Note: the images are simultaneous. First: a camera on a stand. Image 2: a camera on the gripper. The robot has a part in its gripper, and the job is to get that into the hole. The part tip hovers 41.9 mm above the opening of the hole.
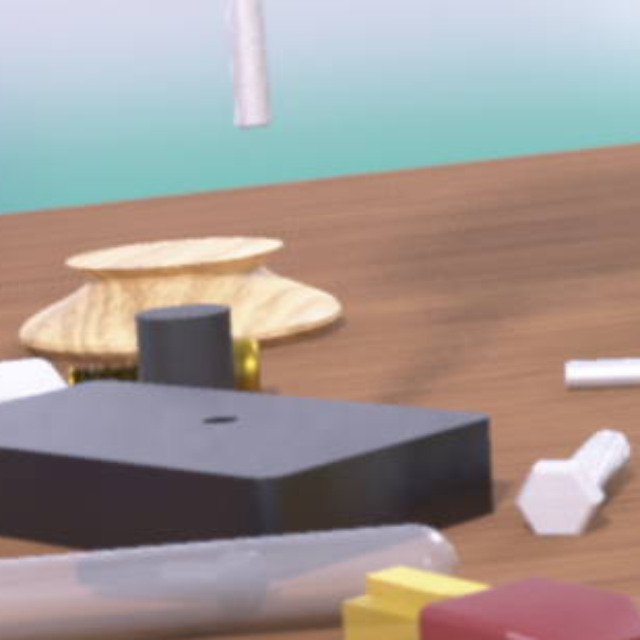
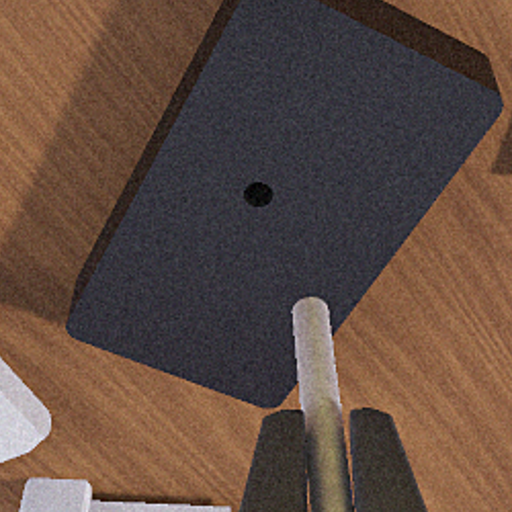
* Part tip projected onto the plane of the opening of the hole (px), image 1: [274, 429]
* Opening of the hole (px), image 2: [258, 194]
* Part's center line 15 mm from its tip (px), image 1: [245, 13]
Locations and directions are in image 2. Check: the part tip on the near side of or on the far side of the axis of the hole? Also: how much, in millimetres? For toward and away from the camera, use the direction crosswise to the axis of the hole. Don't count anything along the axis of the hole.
Near side, 10 mm
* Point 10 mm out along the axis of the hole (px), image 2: [257, 229]
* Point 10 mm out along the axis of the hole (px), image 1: [215, 351]
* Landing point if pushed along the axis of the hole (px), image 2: [302, 143]
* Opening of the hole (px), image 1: [220, 420]
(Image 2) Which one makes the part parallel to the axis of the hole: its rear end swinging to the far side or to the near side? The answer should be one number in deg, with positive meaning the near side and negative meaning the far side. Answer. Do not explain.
0
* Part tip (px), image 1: [253, 125]
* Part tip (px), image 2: [309, 309]
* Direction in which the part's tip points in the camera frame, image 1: [0.11, 0.97, 0.24]
